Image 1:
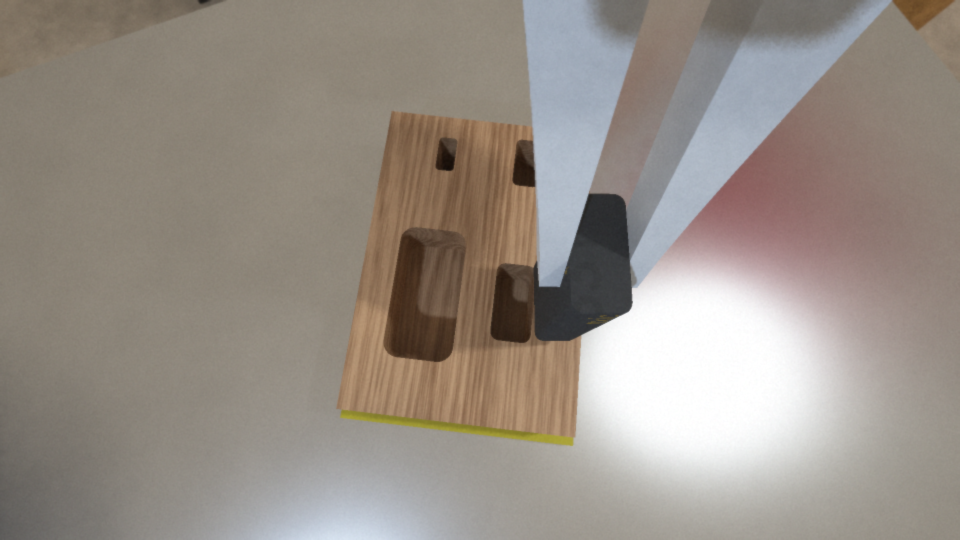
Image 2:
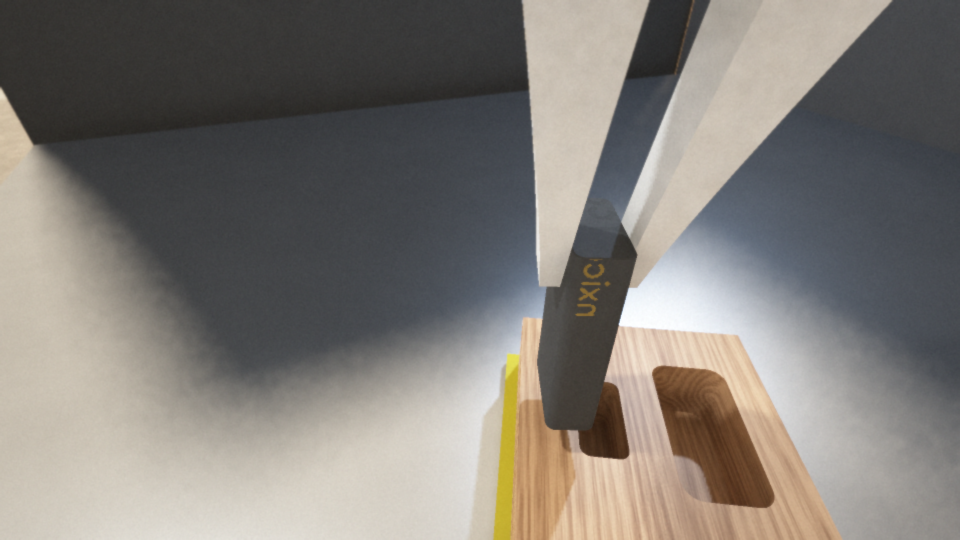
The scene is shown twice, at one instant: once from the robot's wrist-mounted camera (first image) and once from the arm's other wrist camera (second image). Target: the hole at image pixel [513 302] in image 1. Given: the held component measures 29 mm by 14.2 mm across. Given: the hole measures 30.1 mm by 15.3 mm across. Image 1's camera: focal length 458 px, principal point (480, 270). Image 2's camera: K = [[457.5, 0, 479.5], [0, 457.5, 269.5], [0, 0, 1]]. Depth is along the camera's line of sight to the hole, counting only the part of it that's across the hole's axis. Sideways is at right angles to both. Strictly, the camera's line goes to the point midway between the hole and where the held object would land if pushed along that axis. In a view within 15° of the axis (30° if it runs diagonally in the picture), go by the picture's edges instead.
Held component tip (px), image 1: (553, 300)
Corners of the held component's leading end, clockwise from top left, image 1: (533, 261), (572, 261), (575, 341), (534, 340)
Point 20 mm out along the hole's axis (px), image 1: (518, 291)
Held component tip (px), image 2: (562, 391)
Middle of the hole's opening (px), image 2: (600, 416)
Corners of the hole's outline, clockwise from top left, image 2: (573, 379), (617, 383), (631, 460), (580, 455)
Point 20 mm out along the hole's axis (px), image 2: (611, 375)
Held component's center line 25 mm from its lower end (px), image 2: (573, 333)
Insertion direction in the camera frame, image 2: [-0.02, 0.81, 0.58]
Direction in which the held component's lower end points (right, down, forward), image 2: [-0.02, 0.81, 0.58]
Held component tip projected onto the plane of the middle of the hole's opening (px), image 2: (558, 413)
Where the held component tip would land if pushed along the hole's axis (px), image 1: (548, 305)
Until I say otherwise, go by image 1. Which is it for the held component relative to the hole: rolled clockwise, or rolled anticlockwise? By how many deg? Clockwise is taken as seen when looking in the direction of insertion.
6° anticlockwise
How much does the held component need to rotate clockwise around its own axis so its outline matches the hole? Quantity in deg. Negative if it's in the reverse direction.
6
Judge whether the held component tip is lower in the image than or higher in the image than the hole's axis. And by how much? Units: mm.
1.3 mm lower
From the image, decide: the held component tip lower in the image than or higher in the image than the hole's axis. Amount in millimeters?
1.3 mm lower
